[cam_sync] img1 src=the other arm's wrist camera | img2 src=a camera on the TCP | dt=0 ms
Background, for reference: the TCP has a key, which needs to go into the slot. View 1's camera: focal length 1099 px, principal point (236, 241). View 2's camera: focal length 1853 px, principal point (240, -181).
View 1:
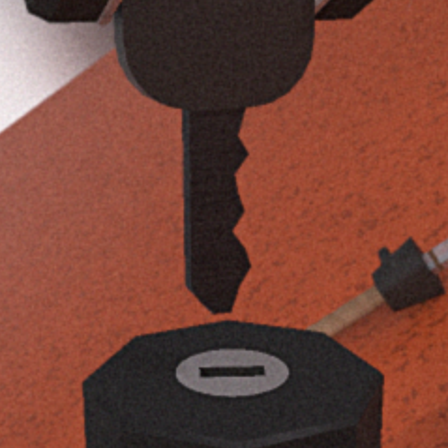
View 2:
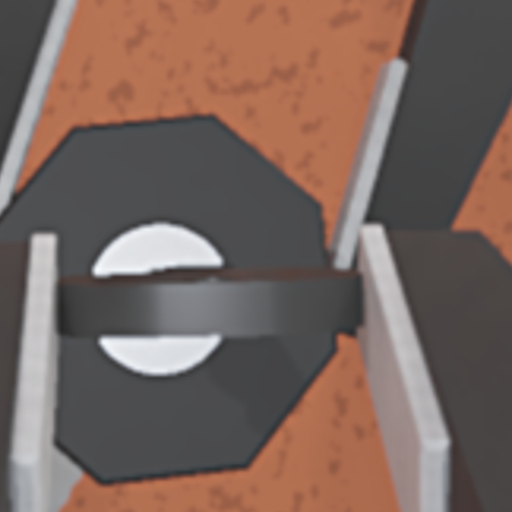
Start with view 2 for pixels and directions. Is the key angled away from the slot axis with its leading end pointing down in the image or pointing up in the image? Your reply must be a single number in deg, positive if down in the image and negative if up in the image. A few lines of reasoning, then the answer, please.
Leading end at (189, 278)
30 mm back along its center line: (205, 297)
If it were straight, that would be at (214, 268)
The difference has a component of 28.7 px down in the image
At about 14.12 px/mm, that's 28.7 / 14.12 = 2.0 mm
Its rear end leans asin(2.0 / 30) = 4° that way, so its leading end points up in the image
Answer: -4
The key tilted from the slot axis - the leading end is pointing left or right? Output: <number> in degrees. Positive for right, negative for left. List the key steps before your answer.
Leading end at (189, 278)
30 mm back along its center line: (205, 297)
If it were straight, that would be at (214, 268)
The difference has a component of 8.6 px left
At about 13.66 px/mm, that's 8.6 / 13.66 = 0.6 mm
Its rear end leans asin(0.6 / 30) = 1° that way, so its leading end points right
Answer: 1
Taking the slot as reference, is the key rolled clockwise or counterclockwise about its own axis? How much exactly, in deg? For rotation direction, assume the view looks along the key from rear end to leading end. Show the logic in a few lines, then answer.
Across its leading end, its midline runs from (177, 278) to (201, 277)
Matched to the slot, that would run from (177, 274) to (200, 281)
So it's rolled about 18° counterclockwise
Answer: 18° counterclockwise
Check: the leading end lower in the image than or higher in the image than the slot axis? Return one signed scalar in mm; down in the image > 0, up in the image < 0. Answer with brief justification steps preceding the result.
Leading end at (189, 278), slot at (160, 298)
Gap along the axis ≈ 8.5 mm
Pushed straight in, it lands at (183, 280)
Its miss has a component of 18.6 px up in the image
Scale that way ≈ 11.09 px/mm
Offset = 18.6 / 11.09 = 1.7 mm
Answer: -1.7
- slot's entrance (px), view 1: (232, 371)
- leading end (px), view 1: (218, 310)
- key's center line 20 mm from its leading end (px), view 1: (217, 133)
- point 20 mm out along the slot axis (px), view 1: (231, 207)
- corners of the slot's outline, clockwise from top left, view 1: (199, 367), (264, 366), (266, 376), (199, 377)
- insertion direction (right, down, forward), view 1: [0.00, 0.95, 0.30]
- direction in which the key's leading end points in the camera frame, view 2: [-0.07, 0.19, 0.98]
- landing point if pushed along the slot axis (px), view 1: (219, 380)
